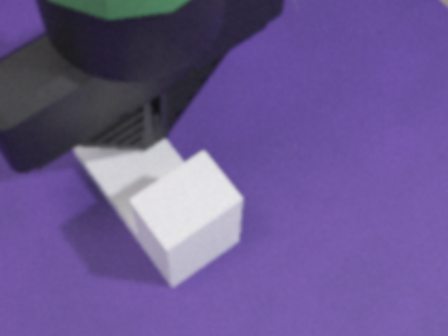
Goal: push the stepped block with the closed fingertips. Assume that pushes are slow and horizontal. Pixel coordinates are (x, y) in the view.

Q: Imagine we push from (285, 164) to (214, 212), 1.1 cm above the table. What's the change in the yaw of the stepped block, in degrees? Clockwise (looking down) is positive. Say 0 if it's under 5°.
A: 29

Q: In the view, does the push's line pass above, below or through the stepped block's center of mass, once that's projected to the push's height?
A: Below it

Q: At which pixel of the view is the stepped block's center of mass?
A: (172, 205)

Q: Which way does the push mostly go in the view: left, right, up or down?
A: left
